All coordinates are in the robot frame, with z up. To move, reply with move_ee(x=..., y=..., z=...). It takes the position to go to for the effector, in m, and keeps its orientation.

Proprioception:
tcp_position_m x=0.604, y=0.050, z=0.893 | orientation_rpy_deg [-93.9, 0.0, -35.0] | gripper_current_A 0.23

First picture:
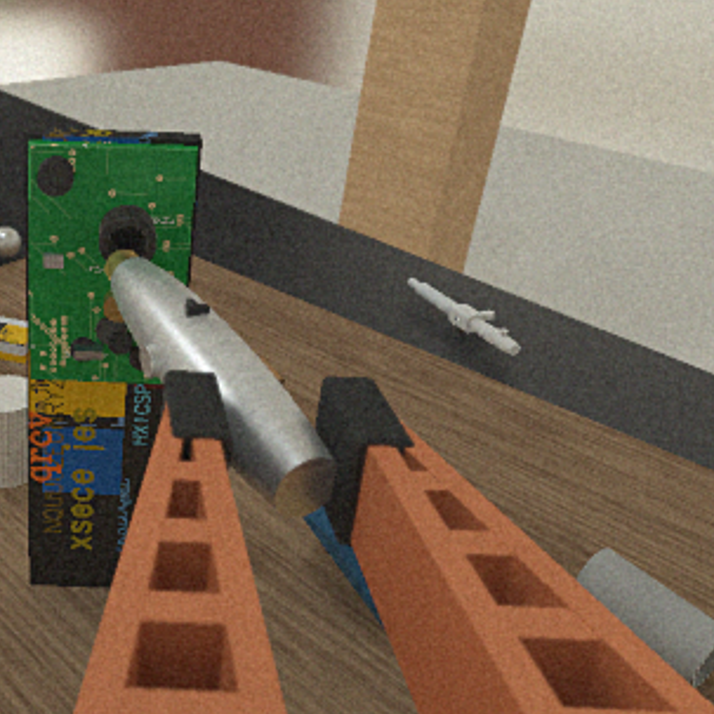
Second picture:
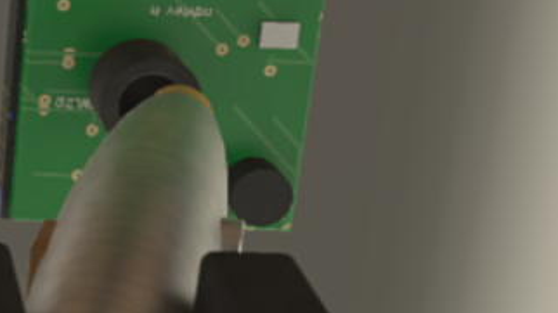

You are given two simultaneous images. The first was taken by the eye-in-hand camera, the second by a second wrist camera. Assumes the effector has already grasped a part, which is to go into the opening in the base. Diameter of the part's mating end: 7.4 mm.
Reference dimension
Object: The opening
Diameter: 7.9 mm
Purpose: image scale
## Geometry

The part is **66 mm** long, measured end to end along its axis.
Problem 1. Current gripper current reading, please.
0.23 A
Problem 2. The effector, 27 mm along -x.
move_ee(x=0.577, y=0.050, z=0.893)
